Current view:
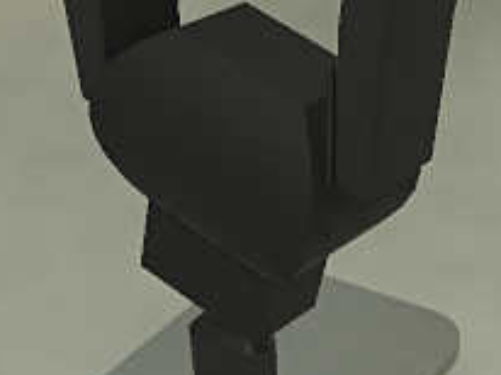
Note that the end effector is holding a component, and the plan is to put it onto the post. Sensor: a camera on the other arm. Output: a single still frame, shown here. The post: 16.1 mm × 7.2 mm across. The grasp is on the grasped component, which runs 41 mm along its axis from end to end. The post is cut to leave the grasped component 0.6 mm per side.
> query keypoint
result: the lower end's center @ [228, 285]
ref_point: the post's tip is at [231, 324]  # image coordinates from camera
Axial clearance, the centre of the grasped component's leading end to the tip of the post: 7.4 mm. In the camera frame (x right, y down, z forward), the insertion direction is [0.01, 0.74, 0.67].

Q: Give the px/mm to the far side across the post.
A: 3.5
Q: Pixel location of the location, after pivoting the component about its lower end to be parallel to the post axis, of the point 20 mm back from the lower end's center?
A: [219, 171]
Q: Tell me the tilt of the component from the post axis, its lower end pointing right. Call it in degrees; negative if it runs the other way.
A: -12
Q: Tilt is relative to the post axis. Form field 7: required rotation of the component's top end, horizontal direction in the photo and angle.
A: Left, 12°
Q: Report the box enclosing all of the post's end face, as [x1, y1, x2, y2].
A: [199, 311, 263, 338]
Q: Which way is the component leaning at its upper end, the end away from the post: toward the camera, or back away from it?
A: Toward the camera
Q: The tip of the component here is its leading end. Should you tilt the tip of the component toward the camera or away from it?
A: toward
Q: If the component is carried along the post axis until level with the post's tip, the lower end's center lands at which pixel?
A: [231, 323]
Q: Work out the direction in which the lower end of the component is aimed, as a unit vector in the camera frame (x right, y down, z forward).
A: [-0.20, 0.66, 0.72]
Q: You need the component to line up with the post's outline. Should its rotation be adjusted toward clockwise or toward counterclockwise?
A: It should be adjusted toward counterclockwise.
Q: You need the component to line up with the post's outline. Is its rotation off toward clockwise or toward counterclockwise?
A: It's off toward clockwise.
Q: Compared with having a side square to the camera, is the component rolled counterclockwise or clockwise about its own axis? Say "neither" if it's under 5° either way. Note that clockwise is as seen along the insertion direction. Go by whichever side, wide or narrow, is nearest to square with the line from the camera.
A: clockwise
